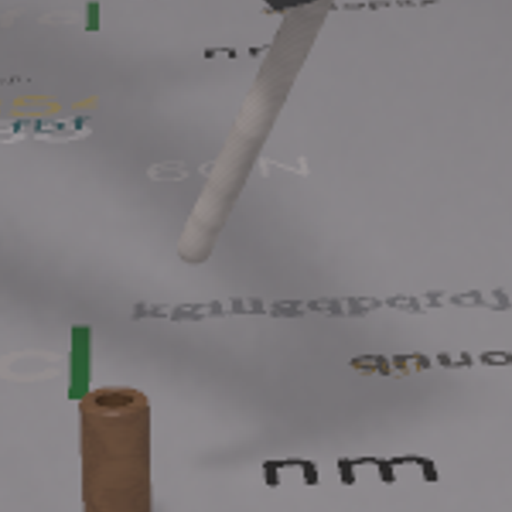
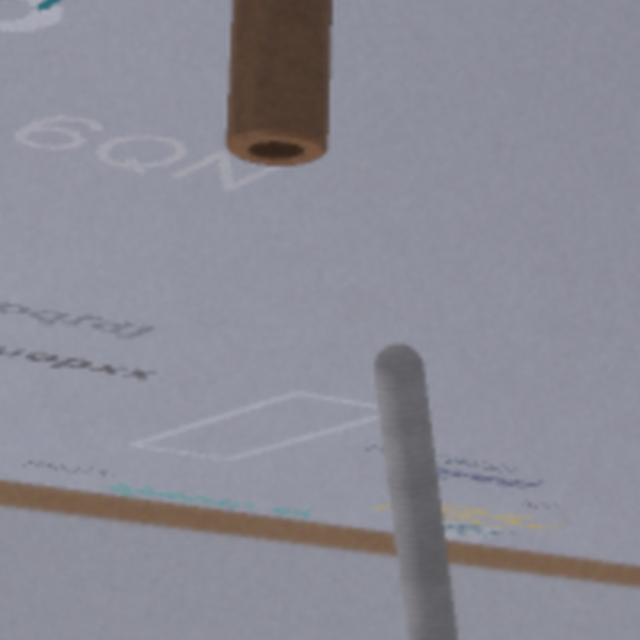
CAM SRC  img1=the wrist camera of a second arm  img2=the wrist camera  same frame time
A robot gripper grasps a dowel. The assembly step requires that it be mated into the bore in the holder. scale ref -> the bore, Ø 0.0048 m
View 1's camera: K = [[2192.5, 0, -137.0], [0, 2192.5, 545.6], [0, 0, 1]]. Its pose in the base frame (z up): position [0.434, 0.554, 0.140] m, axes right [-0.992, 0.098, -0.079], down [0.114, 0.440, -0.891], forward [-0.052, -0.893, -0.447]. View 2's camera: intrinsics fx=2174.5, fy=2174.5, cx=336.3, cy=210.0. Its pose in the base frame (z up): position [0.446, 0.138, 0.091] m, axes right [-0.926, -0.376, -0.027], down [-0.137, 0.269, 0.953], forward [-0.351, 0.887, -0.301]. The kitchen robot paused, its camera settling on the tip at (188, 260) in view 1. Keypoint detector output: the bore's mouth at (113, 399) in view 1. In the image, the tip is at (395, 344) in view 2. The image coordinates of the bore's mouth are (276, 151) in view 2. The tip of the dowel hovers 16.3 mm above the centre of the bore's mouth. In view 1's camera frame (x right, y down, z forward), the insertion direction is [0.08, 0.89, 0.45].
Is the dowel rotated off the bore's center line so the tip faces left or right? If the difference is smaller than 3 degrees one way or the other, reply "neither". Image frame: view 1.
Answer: left
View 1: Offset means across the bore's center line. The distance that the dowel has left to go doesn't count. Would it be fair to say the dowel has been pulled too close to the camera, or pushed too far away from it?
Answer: pushed
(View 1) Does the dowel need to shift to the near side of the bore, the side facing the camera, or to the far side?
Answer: near
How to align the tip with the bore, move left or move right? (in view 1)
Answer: left
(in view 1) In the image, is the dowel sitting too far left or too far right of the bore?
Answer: Right
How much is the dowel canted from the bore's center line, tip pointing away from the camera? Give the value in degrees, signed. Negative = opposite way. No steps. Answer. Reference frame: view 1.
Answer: 17
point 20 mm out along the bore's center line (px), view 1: (109, 247)
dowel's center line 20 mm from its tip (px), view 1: (250, 130)
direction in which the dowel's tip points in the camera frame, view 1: [-0.26, 0.67, 0.69]
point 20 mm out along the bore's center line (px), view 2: (268, 380)
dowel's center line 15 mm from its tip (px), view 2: (417, 516)
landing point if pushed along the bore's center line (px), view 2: (399, 160)
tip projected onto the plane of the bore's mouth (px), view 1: (189, 382)
